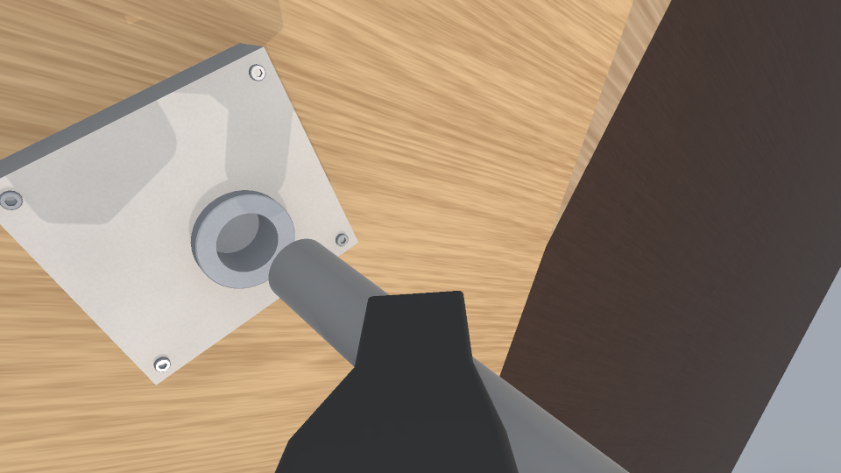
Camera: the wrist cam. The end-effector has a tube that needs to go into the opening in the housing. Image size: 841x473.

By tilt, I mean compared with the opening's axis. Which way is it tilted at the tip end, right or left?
left
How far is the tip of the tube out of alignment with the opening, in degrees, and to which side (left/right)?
7 degrees, left
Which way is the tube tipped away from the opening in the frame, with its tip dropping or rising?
rising
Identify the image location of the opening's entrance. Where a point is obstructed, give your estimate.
[248, 243]
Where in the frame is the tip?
[298, 268]
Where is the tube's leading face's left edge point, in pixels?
[268, 279]
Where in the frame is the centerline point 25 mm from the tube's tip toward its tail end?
[349, 311]
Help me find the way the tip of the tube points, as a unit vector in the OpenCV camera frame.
[-0.68, -0.41, 0.61]
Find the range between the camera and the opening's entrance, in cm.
17.5 cm
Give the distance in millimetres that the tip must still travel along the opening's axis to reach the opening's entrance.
22.6 mm
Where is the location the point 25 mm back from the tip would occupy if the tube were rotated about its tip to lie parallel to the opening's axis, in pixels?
[338, 304]
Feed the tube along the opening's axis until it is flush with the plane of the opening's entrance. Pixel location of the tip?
[269, 243]
